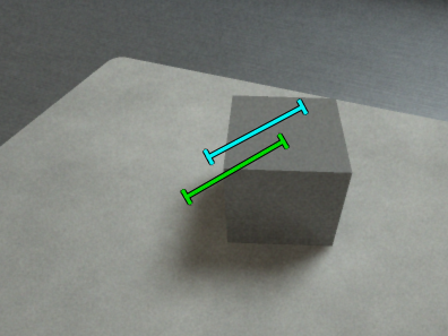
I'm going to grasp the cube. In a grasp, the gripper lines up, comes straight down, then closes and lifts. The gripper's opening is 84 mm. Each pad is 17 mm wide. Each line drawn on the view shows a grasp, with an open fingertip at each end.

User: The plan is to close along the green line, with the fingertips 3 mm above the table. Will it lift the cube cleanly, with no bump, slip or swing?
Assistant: No.
